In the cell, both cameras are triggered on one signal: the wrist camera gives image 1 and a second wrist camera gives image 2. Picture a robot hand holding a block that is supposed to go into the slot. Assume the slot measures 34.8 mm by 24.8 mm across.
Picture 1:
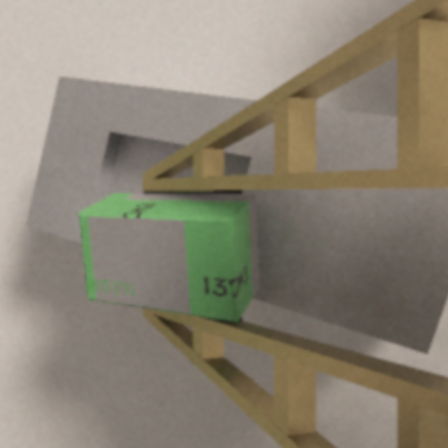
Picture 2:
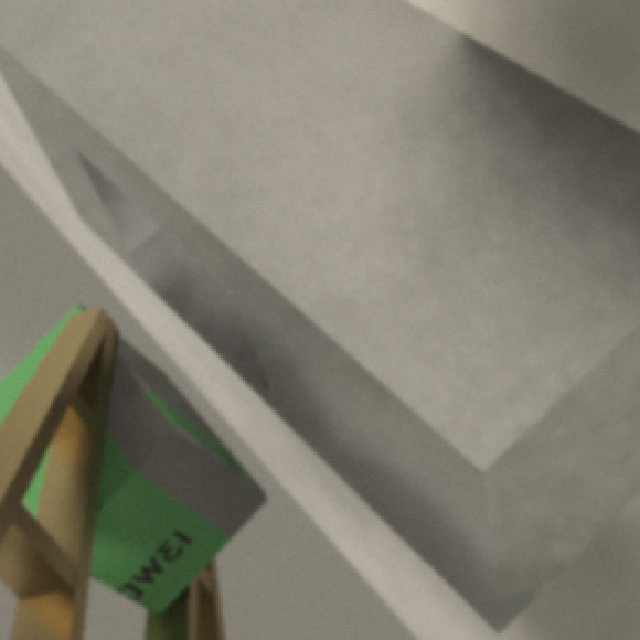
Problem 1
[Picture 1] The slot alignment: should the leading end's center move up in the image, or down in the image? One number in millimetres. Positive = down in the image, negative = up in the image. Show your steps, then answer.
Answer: Leading end at (183, 236), slot at (162, 190)
Gap along the axis ≈ 10.4 mm
Pushed straight in, it lands at (193, 233)
Its miss has a component of 42.2 px down in the image
Scale that way ≈ 3.95 px/mm
Offset = 42.2 / 3.95 = 10.7 mm
=> -10.7

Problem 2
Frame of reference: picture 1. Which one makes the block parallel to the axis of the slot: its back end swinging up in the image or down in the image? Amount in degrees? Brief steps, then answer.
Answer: Leading end at (183, 236)
20 mm back along its center line: (151, 263)
If it were straight, that would be at (158, 242)
The difference has a component of 21.9 px down in the image
At about 4.88 px/mm, that's 21.9 / 4.88 = 4.5 mm
Its back end leans asin(4.5 / 20) = 13° that way, so its leading end points up in the image
=> 13° up

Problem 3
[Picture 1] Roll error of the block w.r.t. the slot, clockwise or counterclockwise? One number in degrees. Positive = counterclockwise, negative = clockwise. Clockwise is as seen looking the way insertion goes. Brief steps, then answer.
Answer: Across its leading end, its midline runs from (180, 195) to (185, 275)
Matched to the slot, that would run from (191, 196) to (175, 273)
So it's rolled about 14° counterclockwise
=> 14
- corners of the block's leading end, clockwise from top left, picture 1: (118, 194), (253, 196), (257, 282), (125, 268)
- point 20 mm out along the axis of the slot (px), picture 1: (137, 190)
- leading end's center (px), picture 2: (171, 395)
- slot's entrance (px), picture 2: (172, 270)
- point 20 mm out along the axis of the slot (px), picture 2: (52, 365)
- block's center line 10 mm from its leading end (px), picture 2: (118, 451)
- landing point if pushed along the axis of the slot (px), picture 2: (231, 346)
